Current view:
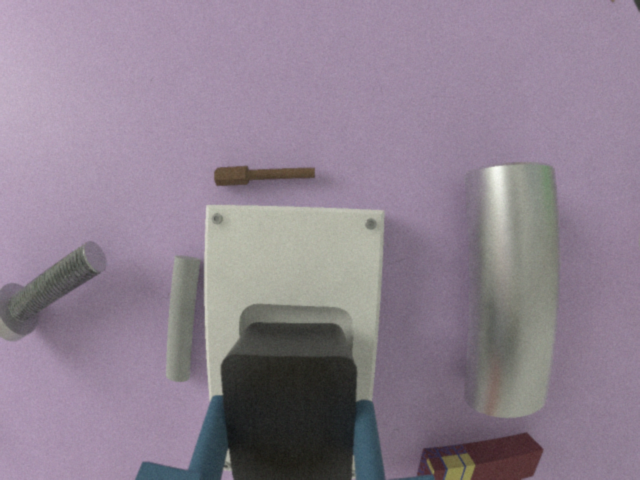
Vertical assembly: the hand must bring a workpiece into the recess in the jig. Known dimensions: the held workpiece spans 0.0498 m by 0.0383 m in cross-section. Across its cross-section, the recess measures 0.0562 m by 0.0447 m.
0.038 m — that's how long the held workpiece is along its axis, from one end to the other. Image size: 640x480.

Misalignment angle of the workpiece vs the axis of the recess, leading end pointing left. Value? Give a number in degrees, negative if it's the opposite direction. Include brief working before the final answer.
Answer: Leading end at (294, 381)
30 mm back along its center line: (290, 419)
If it were straight, that would be at (288, 421)
The difference has a component of 2.2 px right
At about 3.18 px/mm, that's 2.2 / 3.18 = 0.7 mm
Its rear end leans asin(0.7 / 30) = 1° that way, so its leading end points left
Final answer: 1

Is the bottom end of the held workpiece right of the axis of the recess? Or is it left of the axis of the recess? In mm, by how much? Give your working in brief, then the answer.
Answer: Leading end at (294, 381), recess at (294, 372)
Gap along the axis ≈ 1.2 mm
Pushed straight in, it lands at (295, 380)
Its miss has a component of 1.5 px right
Scale that way ≈ 2.5 px/mm
Offset = 1.5 / 2.5 = 0.6 mm
Final answer: 0.6 mm right

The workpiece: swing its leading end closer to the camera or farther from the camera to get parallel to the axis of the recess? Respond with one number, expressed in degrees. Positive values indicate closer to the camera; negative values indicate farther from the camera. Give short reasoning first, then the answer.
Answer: Leading end at (294, 381)
30 mm back along its center line: (290, 419)
If it were straight, that would be at (288, 421)
The difference has a component of 2.3 px closer to the camera
At about 2.53 px/mm, that's 2.3 / 2.53 = 0.9 mm
Its rear end leans asin(0.9 / 30) = 2° that way, so its leading end points farther from the camera
Final answer: 2

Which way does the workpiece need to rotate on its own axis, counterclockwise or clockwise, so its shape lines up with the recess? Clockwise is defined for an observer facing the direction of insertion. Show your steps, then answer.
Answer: Across its leading end, its midline runs from (247, 380) to (342, 381)
Matched to the recess, that would run from (247, 378) to (342, 382)
So it's rolled about 2° counterclockwise
Final answer: Clockwise

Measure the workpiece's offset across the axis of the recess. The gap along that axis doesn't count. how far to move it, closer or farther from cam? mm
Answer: closer, 3.4 mm

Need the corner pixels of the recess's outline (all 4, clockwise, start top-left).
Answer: (238, 302), (355, 307), (346, 431), (242, 425)

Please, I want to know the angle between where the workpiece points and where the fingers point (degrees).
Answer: 21
